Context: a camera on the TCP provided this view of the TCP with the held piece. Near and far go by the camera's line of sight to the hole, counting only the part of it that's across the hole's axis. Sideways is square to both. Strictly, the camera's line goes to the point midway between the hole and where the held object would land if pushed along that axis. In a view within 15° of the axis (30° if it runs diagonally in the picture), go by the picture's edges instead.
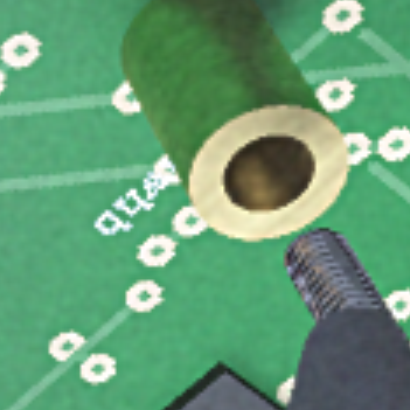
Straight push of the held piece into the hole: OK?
Yes. It's lined up and straight, so slide it straight in.
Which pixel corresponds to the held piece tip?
(315, 253)
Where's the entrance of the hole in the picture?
(268, 173)
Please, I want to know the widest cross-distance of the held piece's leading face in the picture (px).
70 px
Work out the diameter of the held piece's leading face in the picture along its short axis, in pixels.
53 px
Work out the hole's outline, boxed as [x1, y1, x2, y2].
[222, 134, 315, 212]
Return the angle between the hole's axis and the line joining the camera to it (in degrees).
36°
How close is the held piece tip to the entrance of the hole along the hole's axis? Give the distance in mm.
7.0 mm
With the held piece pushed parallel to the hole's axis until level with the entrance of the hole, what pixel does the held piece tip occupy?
(268, 175)
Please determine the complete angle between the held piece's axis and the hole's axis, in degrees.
0°
